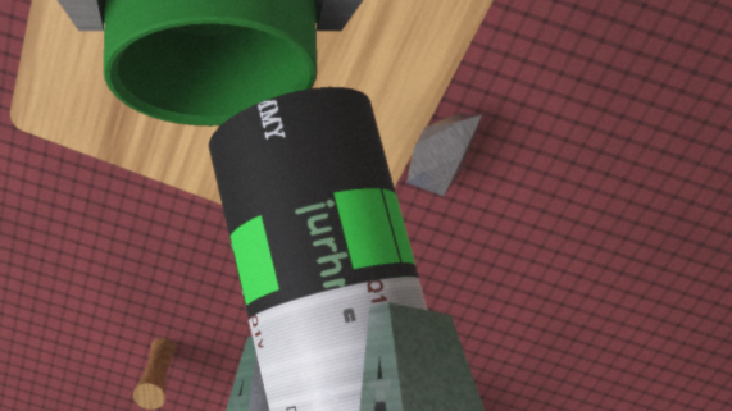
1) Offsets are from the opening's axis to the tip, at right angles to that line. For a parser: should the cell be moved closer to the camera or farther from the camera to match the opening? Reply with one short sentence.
It should be moved closer to the camera.
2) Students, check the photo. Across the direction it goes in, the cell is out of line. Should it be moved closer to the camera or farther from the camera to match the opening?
Closer
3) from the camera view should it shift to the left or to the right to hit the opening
to the left
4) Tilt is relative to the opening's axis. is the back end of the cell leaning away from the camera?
yes
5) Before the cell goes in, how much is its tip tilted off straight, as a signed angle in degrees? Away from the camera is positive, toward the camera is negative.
-3°
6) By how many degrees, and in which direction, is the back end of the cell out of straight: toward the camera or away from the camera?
3°, away from the camera
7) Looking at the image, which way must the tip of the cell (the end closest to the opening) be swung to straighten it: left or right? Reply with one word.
right
